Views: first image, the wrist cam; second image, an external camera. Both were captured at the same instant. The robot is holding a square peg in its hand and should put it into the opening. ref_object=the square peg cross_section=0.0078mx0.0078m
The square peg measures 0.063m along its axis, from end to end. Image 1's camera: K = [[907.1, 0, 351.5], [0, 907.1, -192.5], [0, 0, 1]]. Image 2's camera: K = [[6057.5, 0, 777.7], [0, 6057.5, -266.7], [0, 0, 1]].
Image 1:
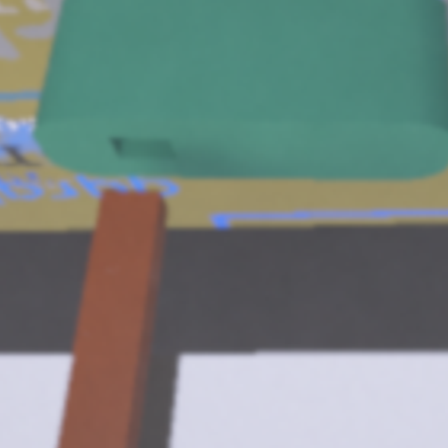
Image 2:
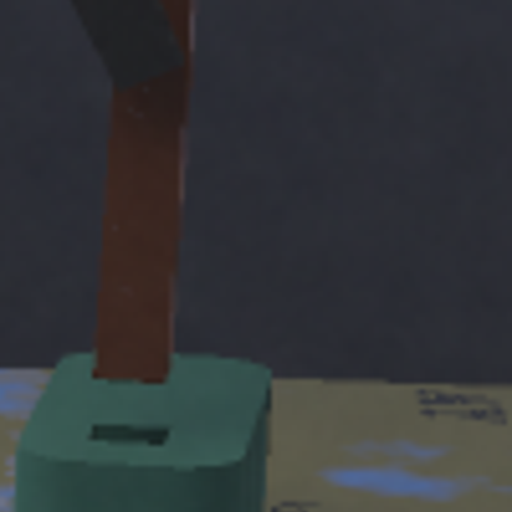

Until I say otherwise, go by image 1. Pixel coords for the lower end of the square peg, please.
[136, 197]
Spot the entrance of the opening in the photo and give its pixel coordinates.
[143, 148]
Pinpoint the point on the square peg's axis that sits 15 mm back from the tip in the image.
[117, 323]
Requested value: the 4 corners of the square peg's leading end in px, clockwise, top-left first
[101, 188], [160, 189], [168, 206], [112, 205]
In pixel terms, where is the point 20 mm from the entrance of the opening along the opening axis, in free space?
[119, 309]
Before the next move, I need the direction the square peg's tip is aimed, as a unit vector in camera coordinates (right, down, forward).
[0.01, -0.78, 0.62]
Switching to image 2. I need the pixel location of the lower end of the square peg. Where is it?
[132, 374]
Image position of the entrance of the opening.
[129, 434]
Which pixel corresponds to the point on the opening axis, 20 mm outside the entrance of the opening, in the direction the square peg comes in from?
[139, 251]
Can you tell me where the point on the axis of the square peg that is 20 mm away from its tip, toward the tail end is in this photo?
[144, 191]
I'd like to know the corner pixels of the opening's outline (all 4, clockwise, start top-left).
[94, 423], [170, 428], [164, 445], [86, 440]
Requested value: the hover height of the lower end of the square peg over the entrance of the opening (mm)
6.5
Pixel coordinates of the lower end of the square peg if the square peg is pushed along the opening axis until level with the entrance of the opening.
[129, 434]
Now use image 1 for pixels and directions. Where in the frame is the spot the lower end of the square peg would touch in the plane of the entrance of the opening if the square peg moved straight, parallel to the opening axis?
[143, 148]
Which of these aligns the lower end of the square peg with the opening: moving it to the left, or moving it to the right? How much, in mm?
0.0 mm
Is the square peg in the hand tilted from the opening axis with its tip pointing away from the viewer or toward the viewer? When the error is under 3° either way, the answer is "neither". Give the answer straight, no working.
neither
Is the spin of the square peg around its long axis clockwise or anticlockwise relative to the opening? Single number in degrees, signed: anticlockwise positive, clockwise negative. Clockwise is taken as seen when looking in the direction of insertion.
0
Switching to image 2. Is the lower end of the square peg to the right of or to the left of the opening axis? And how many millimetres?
0.0 mm
